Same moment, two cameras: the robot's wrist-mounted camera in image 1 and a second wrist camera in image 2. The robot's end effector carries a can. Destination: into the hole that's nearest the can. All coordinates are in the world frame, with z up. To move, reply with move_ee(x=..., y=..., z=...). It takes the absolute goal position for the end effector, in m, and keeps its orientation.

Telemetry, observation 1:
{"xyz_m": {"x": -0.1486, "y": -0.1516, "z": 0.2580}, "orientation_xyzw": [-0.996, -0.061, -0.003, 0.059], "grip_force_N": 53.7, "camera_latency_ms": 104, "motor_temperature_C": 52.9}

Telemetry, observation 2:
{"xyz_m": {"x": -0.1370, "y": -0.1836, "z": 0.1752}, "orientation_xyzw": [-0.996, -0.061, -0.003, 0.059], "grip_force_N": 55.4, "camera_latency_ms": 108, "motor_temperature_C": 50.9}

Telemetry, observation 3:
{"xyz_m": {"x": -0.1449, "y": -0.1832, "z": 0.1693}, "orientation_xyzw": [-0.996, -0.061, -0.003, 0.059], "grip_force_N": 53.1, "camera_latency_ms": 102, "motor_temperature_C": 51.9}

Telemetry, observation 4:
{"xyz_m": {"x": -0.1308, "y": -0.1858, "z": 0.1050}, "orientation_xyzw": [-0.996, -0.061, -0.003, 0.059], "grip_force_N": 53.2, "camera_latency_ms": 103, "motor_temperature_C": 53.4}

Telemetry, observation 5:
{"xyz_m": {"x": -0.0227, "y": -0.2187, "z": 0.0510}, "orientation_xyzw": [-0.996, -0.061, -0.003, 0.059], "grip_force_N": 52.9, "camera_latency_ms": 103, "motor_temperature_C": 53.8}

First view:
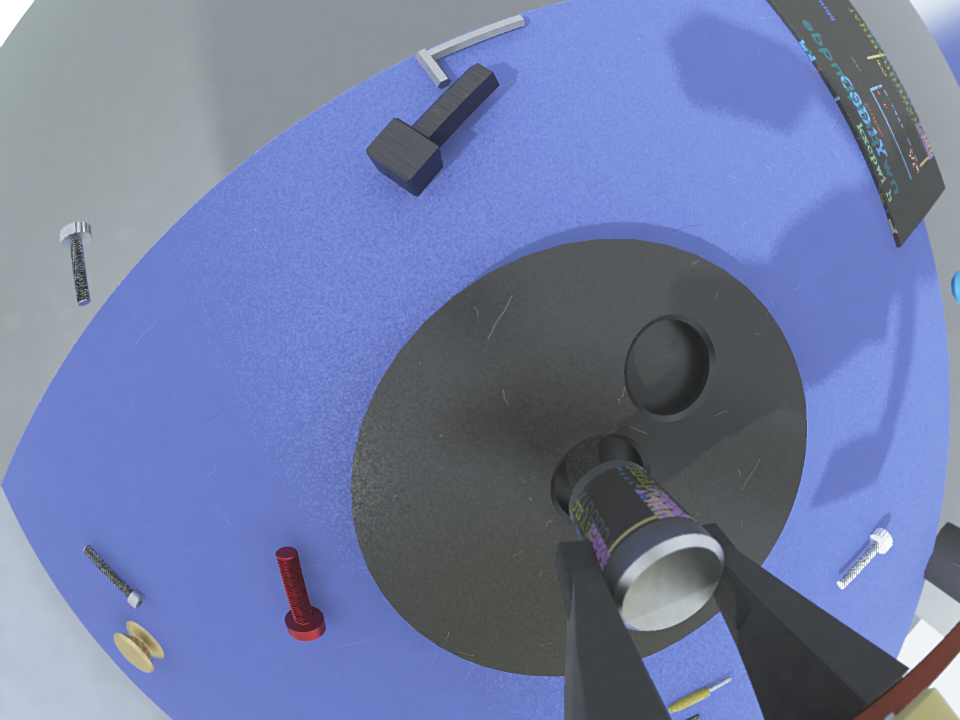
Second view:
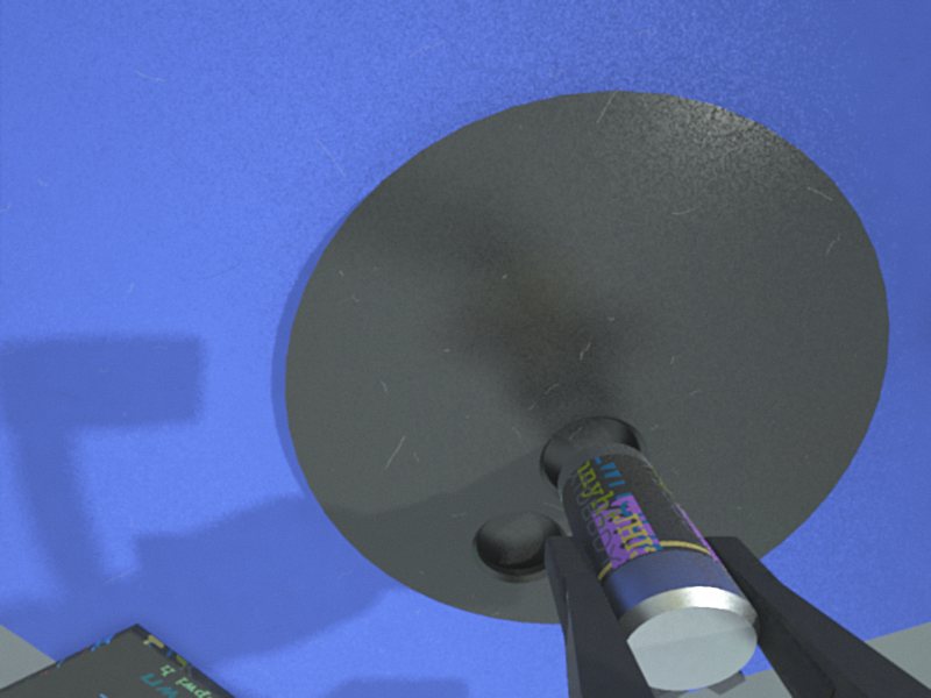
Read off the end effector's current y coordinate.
-0.2187 m
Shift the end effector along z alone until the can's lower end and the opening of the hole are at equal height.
move_ee(x=-0.0227, y=-0.2187, z=0.0421)
